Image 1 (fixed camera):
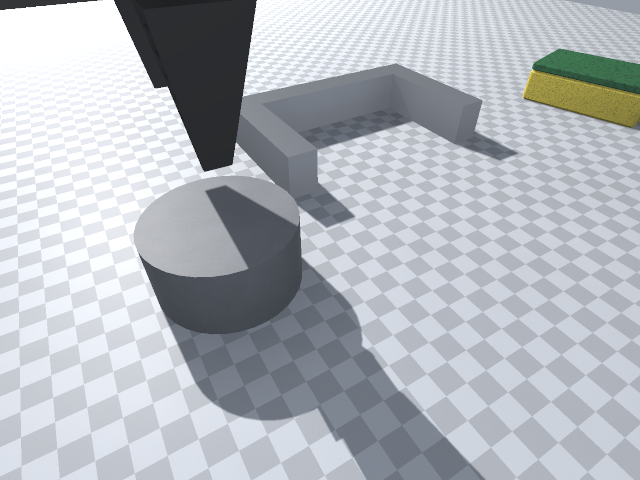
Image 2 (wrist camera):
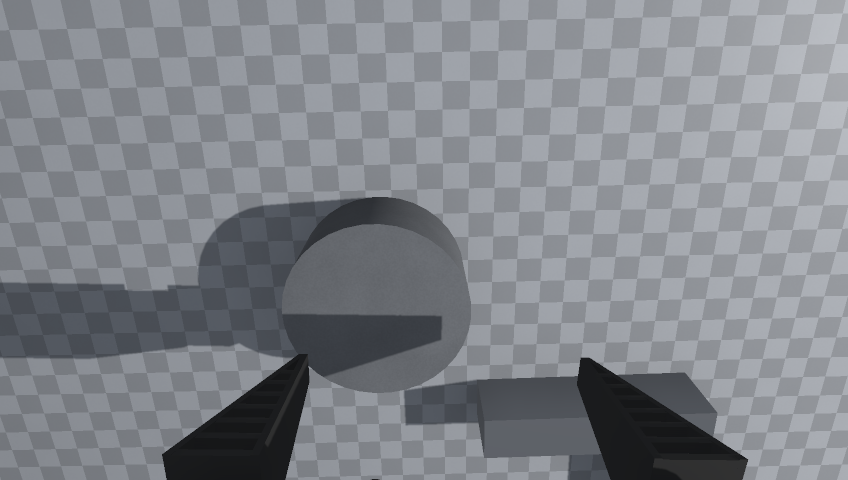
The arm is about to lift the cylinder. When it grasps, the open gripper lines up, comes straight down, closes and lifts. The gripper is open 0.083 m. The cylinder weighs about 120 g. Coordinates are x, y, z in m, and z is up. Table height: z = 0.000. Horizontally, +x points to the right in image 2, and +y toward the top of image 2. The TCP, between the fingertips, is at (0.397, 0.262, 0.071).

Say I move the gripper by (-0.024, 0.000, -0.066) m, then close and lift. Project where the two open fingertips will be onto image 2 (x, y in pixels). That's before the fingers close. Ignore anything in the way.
(281, 278) and (478, 281)

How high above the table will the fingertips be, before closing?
0.005 m

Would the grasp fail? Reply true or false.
false

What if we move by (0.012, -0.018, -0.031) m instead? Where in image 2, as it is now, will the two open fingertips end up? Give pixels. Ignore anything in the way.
(359, 362) and (582, 365)
